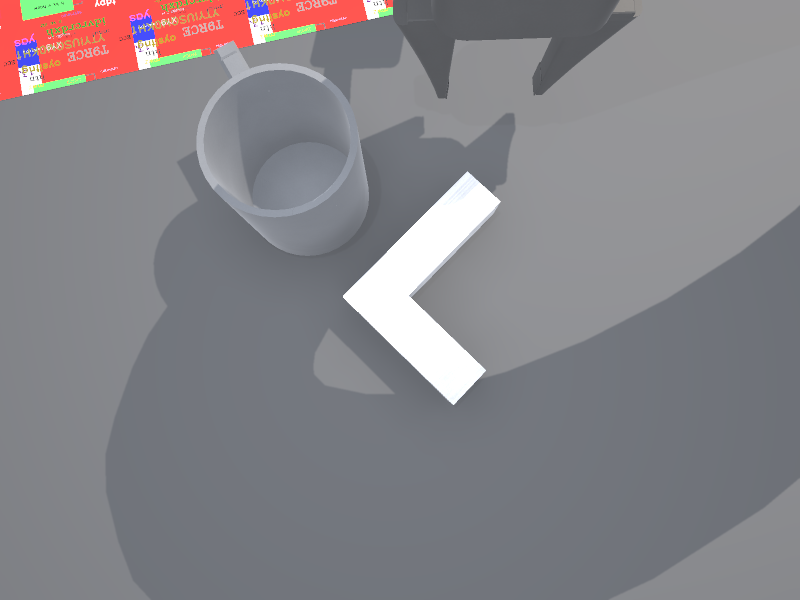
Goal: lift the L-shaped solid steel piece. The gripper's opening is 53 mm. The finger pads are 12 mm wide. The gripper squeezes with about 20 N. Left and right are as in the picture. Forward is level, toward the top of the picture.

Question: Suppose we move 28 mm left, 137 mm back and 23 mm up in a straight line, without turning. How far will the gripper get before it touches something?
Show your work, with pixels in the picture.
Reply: Path of the gripper's tip: (489, 88) to (450, 307)
Height above the table: 25 mm to 48 mm
Nothing is in the way.
Answer: All the way
